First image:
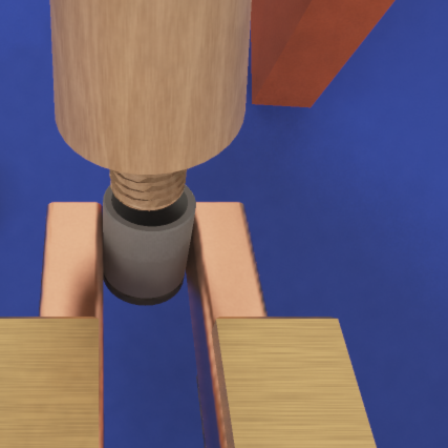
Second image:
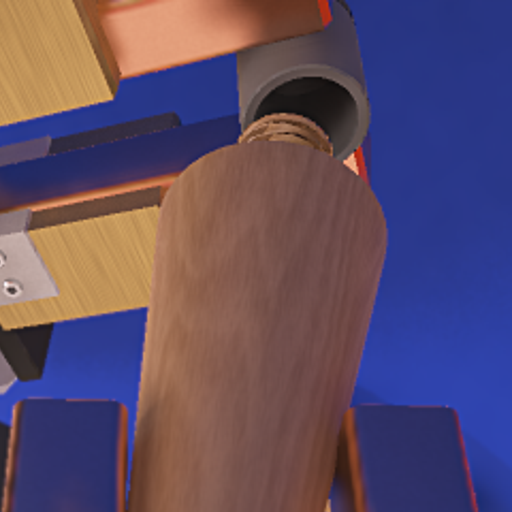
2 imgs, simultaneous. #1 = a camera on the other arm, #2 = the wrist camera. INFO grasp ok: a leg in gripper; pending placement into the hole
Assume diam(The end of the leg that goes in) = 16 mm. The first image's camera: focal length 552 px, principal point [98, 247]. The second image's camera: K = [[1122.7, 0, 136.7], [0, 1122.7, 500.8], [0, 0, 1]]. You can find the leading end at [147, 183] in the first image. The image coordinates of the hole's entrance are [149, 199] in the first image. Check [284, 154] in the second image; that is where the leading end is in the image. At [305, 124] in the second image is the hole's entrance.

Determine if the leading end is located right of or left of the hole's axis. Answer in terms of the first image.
left
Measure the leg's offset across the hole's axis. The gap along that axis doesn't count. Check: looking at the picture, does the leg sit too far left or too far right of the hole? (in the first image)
Too far left
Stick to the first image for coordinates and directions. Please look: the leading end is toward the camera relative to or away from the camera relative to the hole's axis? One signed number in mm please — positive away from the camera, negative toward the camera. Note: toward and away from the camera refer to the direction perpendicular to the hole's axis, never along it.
-3.8
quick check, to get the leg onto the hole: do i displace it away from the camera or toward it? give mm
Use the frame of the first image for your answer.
away from the camera, 3.8 mm
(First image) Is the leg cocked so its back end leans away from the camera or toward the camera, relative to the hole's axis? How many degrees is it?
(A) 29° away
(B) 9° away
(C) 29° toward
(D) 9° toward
D
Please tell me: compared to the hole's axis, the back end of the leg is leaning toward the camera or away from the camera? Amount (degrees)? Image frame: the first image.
toward, 9°
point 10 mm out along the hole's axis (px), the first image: [152, 164]
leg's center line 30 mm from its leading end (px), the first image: [148, 62]
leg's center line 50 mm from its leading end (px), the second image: [246, 380]
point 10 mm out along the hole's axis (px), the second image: [310, 162]
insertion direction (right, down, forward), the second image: [0.02, -0.80, 0.60]
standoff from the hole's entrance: 7.9 mm
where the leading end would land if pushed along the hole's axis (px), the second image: [281, 124]
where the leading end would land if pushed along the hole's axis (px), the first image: [145, 211]
